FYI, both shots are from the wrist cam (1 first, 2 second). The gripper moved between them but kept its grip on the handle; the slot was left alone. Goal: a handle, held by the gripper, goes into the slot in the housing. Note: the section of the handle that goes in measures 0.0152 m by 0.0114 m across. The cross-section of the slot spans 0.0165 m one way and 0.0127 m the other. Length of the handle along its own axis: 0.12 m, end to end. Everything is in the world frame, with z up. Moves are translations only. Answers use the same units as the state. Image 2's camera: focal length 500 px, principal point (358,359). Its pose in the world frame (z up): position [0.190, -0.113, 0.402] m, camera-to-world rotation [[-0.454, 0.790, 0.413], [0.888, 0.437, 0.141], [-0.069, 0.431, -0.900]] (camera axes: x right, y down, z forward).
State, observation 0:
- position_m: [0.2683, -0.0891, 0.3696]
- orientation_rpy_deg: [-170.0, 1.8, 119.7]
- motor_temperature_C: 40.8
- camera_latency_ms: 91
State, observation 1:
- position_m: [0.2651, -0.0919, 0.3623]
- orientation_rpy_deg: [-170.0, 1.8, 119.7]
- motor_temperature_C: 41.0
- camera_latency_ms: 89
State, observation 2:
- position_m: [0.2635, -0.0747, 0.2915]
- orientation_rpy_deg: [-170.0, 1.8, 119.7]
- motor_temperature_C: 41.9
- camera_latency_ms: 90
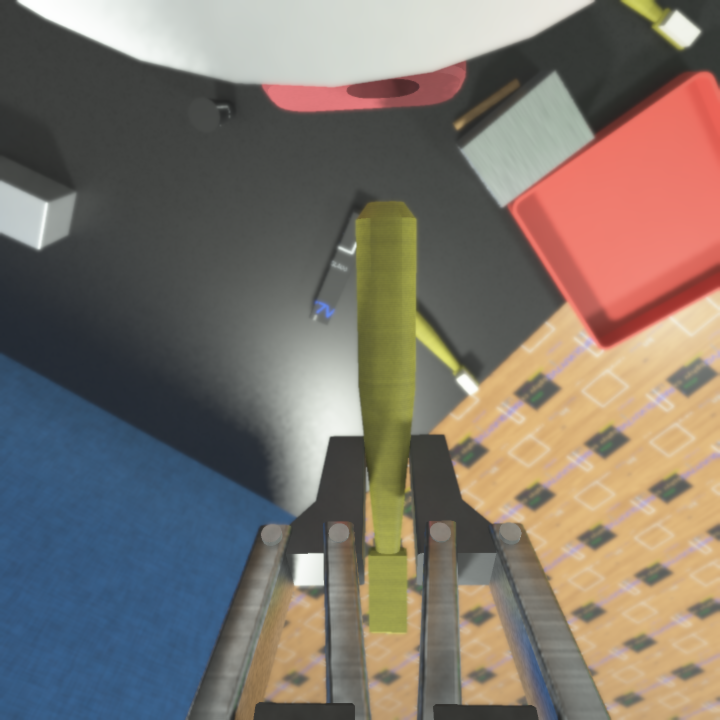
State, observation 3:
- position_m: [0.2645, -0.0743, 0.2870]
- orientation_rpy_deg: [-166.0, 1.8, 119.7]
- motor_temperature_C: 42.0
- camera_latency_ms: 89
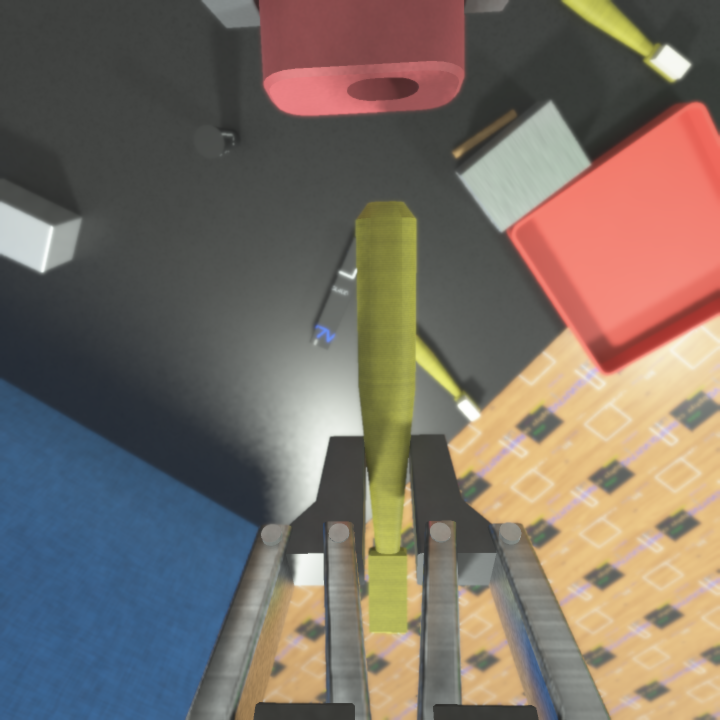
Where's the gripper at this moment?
[0.2645, -0.0743, 0.2870]
